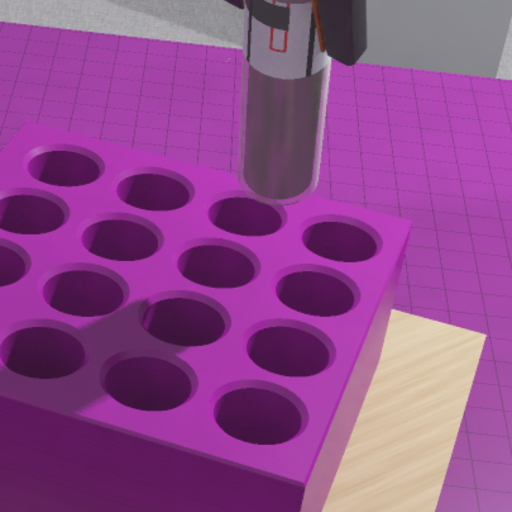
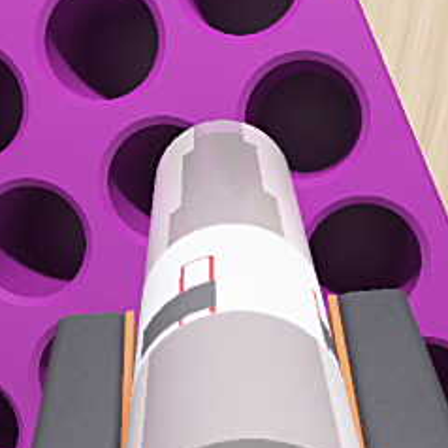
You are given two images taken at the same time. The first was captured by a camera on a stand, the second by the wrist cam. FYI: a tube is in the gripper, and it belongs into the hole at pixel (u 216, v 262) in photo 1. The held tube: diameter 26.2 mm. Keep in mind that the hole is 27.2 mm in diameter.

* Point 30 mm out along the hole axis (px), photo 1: x=227, y=188

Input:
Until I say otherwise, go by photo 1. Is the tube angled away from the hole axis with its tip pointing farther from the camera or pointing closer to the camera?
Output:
Farther

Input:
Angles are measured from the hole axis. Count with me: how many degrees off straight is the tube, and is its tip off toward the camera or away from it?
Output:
17 degrees, away from the camera.
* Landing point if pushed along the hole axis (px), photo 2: x=240, y=176
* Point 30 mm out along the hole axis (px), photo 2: x=140, y=189
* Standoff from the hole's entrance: 42.3 mm

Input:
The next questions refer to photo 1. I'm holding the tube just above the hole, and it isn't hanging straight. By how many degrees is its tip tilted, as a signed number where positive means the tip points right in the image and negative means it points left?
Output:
4°

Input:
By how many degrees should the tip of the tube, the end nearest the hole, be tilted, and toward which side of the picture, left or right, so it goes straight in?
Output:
4° to the left
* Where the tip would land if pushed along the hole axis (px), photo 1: x=259, y=284
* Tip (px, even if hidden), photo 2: x=222, y=185
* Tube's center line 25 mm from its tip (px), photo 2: x=226, y=232
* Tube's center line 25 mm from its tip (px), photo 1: x=281, y=122
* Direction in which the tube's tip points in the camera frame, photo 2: [-0.01, -0.43, 0.90]
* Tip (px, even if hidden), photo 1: x=277, y=177

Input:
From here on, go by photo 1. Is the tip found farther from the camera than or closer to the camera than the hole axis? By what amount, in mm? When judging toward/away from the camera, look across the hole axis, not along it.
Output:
9.4 mm closer
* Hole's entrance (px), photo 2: x=162, y=182
